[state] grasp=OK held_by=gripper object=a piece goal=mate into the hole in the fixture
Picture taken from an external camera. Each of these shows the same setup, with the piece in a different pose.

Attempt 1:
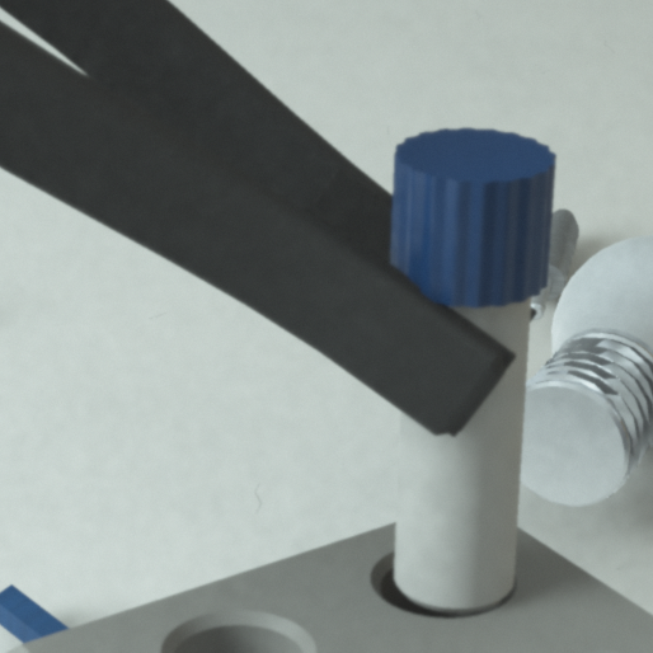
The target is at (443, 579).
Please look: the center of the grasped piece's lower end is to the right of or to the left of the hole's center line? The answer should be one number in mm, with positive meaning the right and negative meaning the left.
1.2
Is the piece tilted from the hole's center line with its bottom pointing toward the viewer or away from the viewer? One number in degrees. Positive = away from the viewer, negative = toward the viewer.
0
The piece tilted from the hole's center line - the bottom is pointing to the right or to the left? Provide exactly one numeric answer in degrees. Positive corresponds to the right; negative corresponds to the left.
0
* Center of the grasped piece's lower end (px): (453, 584)
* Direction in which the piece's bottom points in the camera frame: [-0.03, 0.92, 0.40]

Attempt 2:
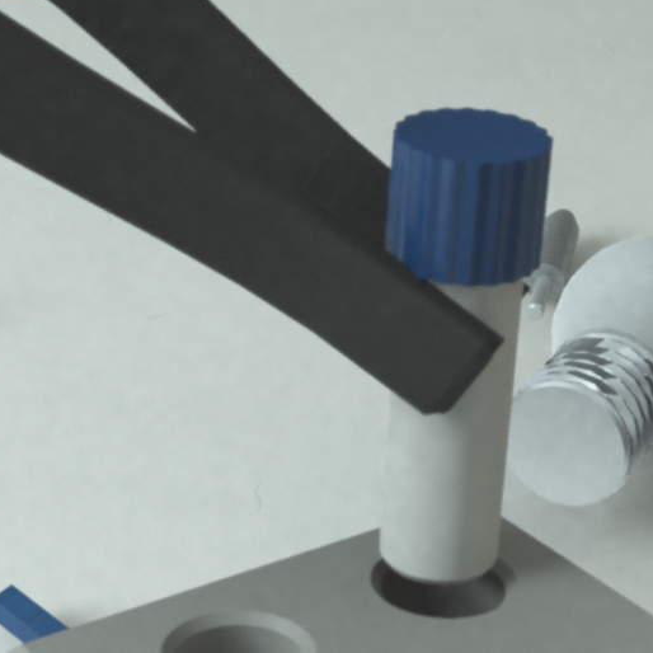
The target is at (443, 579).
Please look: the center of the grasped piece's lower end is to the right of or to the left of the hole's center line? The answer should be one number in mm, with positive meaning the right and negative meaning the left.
-0.8
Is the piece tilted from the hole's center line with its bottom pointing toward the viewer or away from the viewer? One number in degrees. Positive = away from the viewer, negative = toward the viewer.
1
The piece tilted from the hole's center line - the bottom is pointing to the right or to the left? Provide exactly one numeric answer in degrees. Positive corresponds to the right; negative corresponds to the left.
-2
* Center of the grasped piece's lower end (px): (437, 556)
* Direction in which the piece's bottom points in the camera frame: [-0.06, 0.91, 0.41]

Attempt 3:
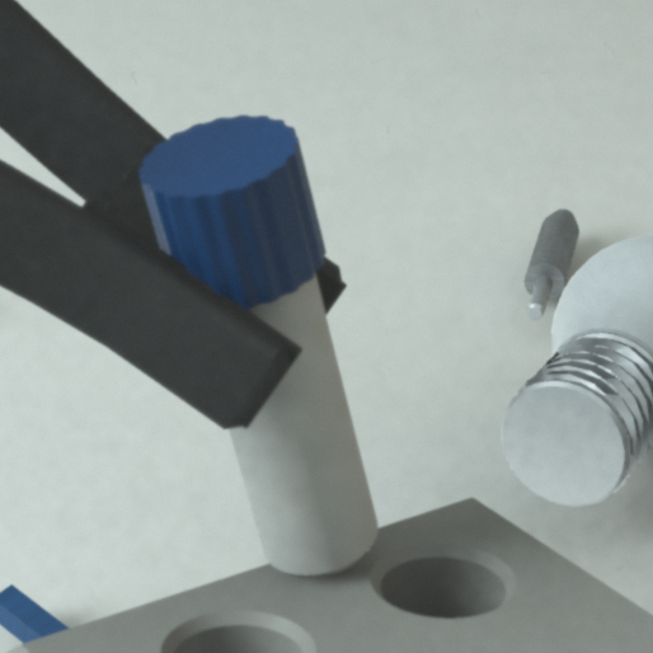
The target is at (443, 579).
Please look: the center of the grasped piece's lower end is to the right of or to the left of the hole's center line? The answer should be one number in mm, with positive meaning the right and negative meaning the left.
-15.0
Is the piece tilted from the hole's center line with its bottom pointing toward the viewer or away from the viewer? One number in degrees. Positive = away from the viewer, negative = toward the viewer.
9
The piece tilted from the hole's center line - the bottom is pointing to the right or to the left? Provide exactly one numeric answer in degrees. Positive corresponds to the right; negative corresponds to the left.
13
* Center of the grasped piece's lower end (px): (322, 543)
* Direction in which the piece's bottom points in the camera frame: [0.20, 0.83, 0.52]

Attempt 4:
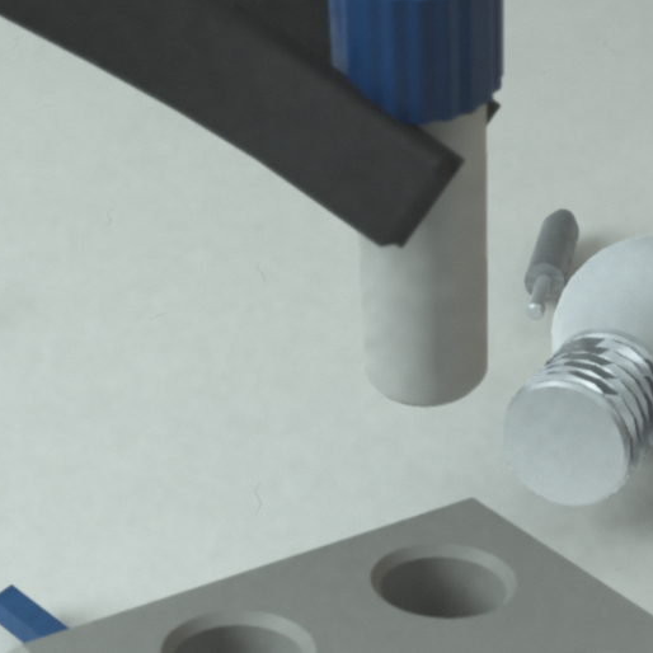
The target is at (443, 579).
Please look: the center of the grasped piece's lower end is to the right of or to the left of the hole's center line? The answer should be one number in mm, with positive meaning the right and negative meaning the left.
-3.2
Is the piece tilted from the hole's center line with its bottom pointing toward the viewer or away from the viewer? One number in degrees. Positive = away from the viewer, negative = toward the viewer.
15
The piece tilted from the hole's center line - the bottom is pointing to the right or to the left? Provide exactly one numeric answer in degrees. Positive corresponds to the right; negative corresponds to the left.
3
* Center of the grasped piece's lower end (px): (426, 370)
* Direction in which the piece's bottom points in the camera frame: [0.04, 0.79, 0.61]

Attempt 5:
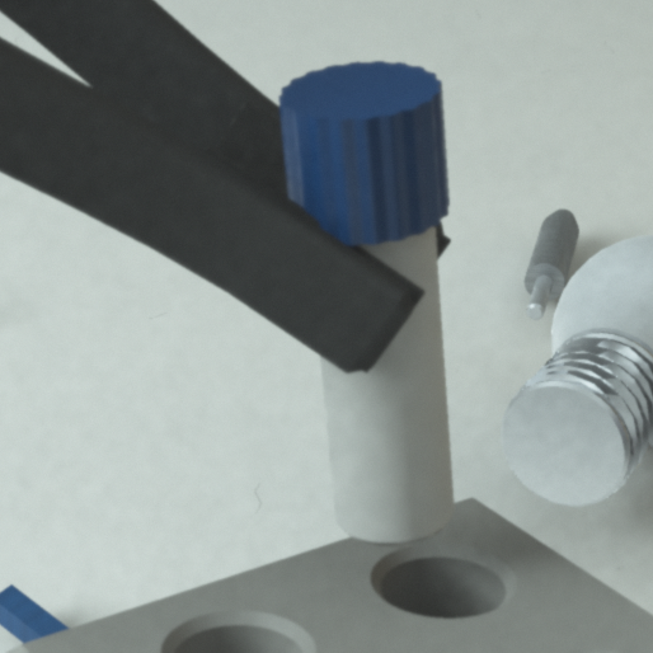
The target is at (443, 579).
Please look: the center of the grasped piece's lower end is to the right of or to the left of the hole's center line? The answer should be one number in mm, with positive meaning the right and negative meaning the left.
-6.2
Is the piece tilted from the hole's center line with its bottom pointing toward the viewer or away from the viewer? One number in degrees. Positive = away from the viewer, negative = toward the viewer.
3
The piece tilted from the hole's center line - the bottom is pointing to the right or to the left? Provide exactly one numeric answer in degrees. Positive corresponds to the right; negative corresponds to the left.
6
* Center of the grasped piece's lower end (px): (395, 517)
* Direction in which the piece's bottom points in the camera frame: [0.08, 0.90, 0.44]

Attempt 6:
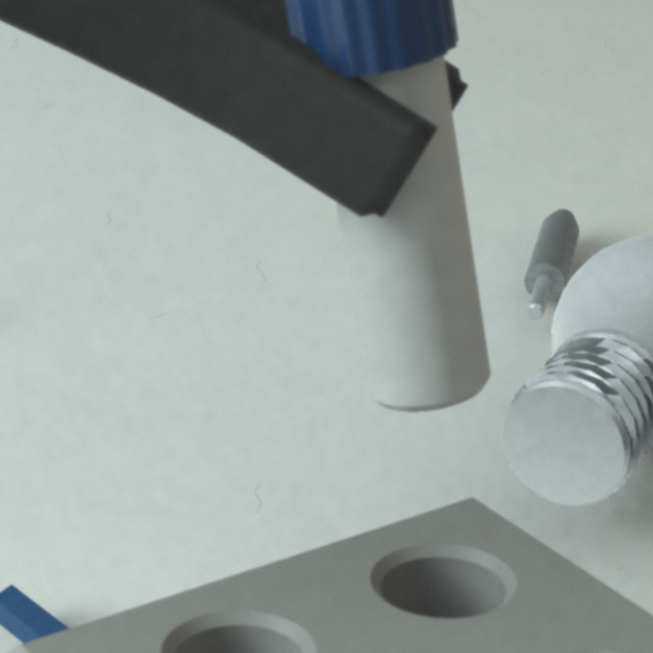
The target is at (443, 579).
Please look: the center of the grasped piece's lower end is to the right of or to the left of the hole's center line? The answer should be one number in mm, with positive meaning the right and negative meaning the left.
-2.6
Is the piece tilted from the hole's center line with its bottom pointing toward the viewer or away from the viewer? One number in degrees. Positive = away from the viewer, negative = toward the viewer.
-2
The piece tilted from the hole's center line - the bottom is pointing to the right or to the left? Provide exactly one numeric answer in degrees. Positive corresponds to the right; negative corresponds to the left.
11
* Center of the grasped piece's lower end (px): (430, 388)
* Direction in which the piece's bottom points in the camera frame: [0.16, 0.92, 0.35]

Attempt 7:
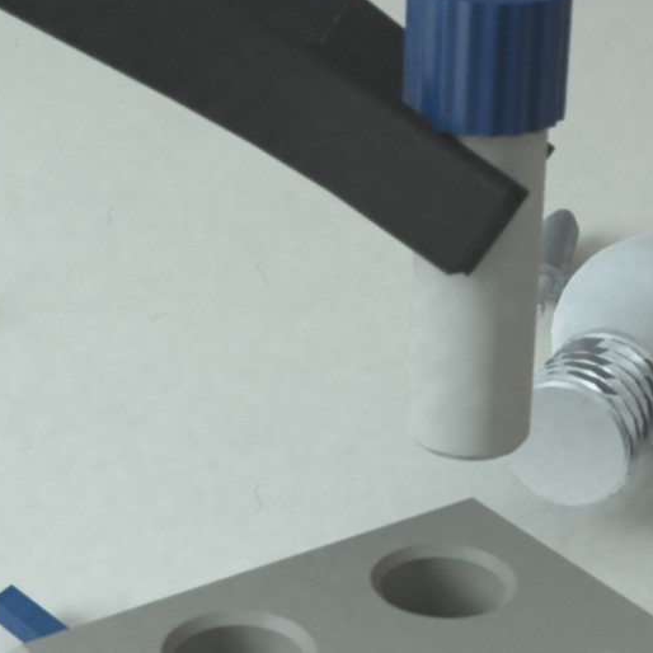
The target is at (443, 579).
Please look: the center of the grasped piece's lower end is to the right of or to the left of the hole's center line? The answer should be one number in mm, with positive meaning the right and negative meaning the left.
2.1
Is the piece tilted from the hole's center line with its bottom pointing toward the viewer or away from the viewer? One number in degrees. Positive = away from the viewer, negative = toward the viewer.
0
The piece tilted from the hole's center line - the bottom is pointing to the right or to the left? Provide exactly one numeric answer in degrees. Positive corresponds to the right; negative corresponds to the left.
0
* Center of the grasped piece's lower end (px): (467, 435)
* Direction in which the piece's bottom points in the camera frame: [-0.02, 0.91, 0.41]

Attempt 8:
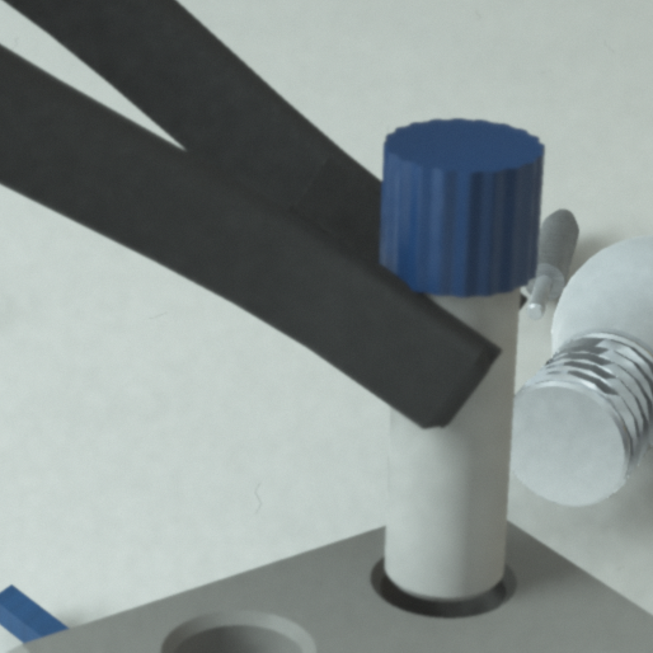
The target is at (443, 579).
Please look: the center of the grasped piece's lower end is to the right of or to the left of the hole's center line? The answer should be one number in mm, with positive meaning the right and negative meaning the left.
0.0
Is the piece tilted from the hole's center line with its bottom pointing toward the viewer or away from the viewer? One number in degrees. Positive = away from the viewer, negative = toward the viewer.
0
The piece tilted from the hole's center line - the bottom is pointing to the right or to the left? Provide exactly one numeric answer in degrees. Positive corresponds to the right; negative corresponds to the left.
0
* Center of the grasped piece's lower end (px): (443, 573)
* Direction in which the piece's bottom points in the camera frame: [-0.02, 0.92, 0.40]
